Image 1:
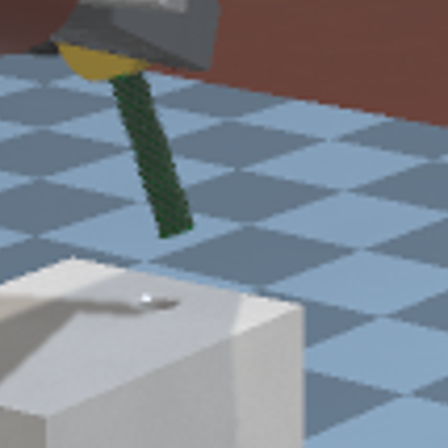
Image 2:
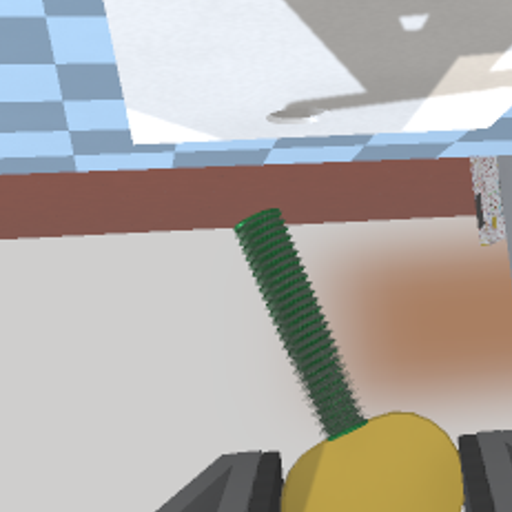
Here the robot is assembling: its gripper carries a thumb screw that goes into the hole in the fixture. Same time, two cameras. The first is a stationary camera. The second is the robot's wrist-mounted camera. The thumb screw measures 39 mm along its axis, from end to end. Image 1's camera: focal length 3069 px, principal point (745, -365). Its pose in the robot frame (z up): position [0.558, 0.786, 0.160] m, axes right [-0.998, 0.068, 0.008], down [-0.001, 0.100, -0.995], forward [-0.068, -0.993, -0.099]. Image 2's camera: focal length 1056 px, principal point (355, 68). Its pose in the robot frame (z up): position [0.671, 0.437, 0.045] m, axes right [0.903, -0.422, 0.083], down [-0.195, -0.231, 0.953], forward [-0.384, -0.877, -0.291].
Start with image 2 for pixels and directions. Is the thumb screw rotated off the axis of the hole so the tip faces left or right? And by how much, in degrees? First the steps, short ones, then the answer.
Tip at (256, 218)
30 mm back along its center line: (365, 476)
If it were straight, that would be at (271, 501)
The difference has a component of 94.8 px right
At about 9.51 px/mm, that's 94.8 / 9.51 = 10.0 mm
Its back end leans asin(10.0 / 30) = 19° that way, so its tip points left
Answer: 19° left
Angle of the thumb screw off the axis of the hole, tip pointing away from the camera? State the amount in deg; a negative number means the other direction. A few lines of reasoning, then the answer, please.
If it were straight, the thumb screw would be seen about 81° from end-on
It's seen about 78° from end-on
Its back end leans 81 - 78 = 3° closer to the camera, so its tip points farther from the camera
Answer: 3
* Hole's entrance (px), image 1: (155, 302)
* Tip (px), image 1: (178, 232)
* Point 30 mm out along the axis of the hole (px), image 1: (153, 109)
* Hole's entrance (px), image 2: (298, 116)
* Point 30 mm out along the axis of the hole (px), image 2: (316, 377)
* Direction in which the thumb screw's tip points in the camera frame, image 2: [-0.41, -0.87, 0.29]
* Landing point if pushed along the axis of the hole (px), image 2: (250, 115)
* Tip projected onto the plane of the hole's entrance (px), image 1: (178, 311)
